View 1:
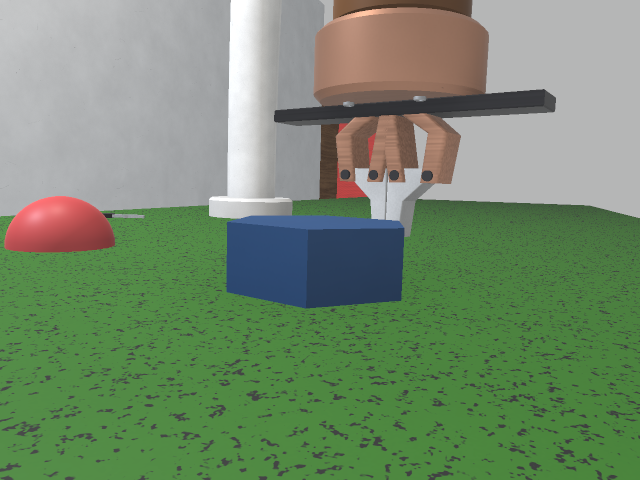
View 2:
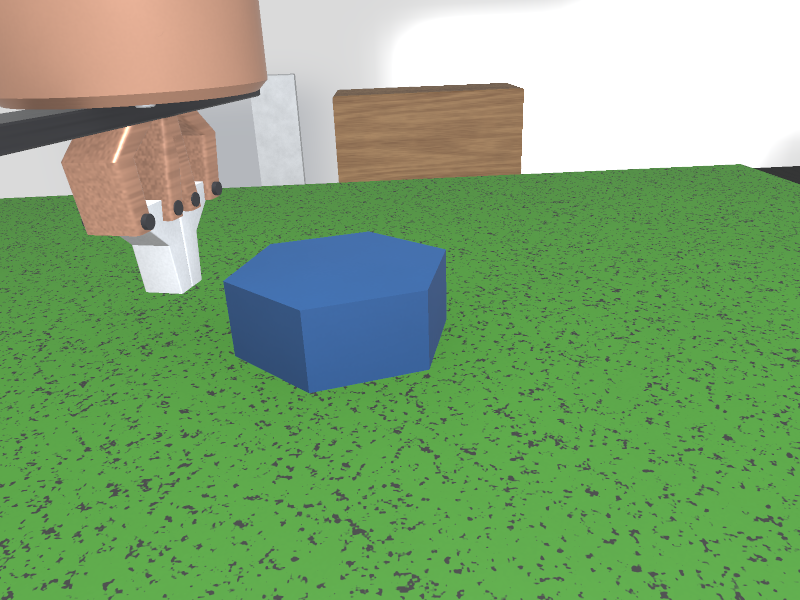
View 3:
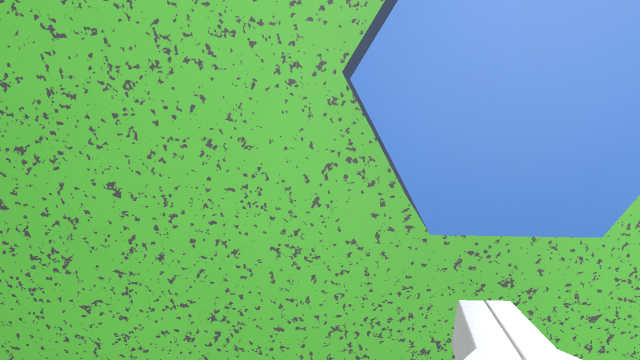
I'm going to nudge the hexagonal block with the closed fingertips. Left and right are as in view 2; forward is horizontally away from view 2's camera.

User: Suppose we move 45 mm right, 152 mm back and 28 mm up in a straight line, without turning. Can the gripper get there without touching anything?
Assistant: Yes
